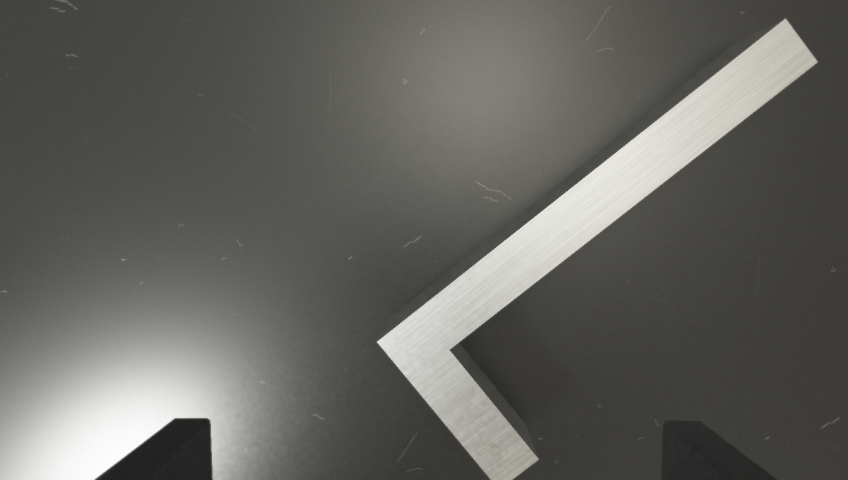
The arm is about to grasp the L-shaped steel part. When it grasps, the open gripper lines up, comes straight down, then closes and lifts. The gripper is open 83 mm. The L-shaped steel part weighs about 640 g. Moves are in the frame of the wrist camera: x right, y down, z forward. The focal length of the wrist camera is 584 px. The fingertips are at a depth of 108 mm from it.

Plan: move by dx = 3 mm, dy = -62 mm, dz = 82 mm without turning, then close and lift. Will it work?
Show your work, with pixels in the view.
Open fingertips: [312, 179] and [567, 178]
Their height above the table: 10 mm
Way in: a finger hits the L-shaped steel part at [600, 210].
Answer: No.
